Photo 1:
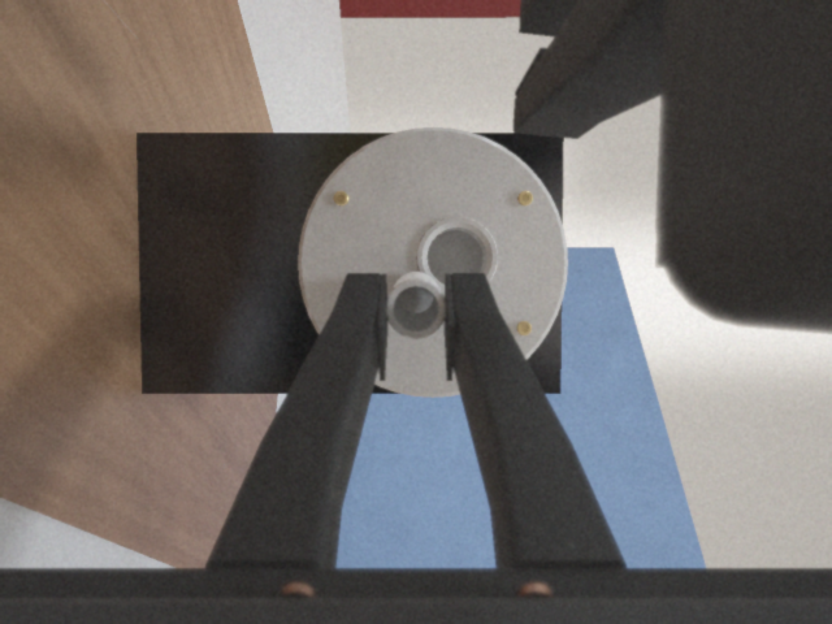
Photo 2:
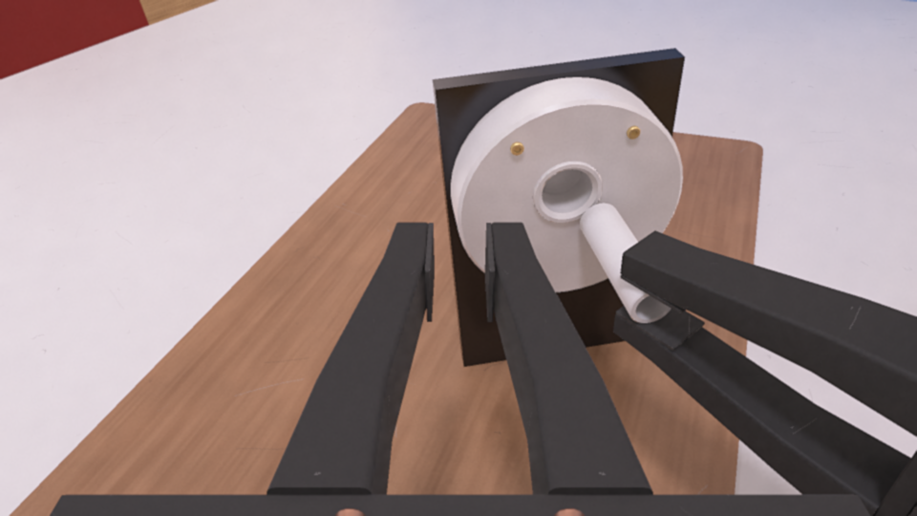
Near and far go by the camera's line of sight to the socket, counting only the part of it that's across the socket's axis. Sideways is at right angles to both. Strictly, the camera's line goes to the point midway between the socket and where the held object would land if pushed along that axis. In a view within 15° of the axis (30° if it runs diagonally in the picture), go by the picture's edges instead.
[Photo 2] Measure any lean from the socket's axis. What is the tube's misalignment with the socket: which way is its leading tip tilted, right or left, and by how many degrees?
Left, 2 degrees
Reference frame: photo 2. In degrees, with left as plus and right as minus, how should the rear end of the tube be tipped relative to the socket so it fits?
+2°
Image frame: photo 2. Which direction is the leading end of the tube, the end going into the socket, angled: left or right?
left
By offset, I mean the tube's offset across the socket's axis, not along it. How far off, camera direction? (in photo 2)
17.1 mm too far from the camera.
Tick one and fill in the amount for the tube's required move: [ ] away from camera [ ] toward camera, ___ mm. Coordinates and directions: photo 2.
Toward camera, 17.1 mm
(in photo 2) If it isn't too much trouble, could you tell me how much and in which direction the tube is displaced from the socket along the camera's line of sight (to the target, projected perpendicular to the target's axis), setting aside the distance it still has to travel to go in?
17.1 mm away from the camera
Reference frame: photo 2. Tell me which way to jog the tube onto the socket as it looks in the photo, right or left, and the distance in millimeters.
Left, 5.5 millimeters
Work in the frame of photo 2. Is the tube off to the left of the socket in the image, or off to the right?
It's off to the right.
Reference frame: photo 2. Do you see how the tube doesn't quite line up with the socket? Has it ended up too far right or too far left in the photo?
It's ended up too far right.
